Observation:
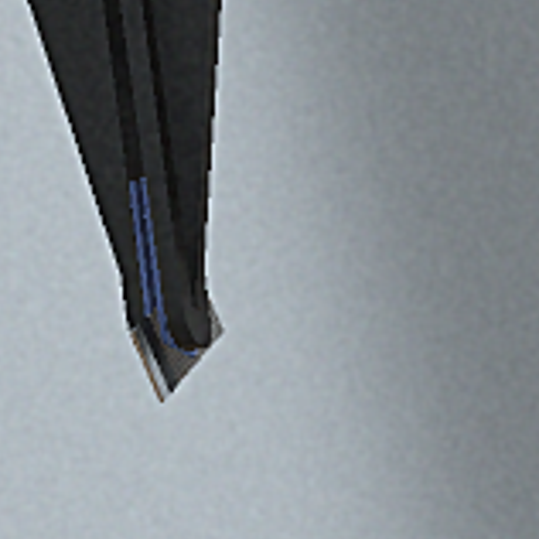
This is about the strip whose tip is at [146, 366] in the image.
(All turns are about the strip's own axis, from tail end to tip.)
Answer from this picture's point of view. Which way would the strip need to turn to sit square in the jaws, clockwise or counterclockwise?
clockwise
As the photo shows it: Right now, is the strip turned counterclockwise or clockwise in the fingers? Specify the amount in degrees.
5.2° counterclockwise
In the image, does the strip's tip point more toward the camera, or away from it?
toward
